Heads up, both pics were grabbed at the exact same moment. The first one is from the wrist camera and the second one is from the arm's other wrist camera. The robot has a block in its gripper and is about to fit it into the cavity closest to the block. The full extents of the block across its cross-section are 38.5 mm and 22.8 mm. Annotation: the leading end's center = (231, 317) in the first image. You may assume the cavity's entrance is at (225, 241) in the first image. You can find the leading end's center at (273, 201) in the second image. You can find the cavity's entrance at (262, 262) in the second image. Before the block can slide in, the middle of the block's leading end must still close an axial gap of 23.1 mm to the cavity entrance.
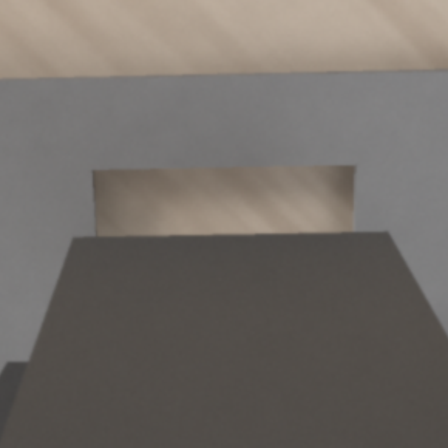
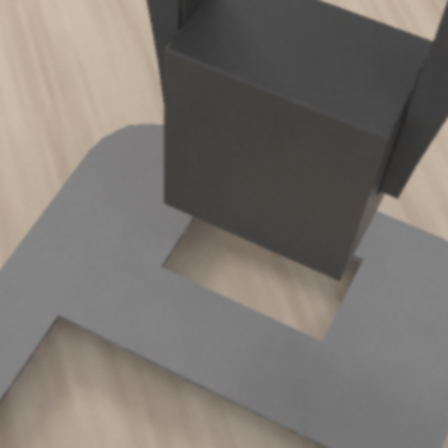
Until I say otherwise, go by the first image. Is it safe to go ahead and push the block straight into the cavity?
Yes. It's lined up and straight, so slide it straight in.
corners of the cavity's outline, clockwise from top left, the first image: (92, 169), (356, 164), (353, 310), (99, 314)
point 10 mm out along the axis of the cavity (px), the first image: (227, 270)
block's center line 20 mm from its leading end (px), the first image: (239, 415)
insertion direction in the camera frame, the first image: [0.02, -0.22, 0.98]
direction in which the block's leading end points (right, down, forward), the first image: [0.02, -0.22, 0.98]
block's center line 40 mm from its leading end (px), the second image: (301, 53)
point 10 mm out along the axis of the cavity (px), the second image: (267, 237)
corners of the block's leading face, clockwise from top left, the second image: (215, 130), (380, 199), (338, 280), (166, 204)
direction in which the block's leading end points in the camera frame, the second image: [0.00, 0.48, 0.88]
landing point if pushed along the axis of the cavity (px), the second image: (262, 263)
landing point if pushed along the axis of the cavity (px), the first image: (225, 242)
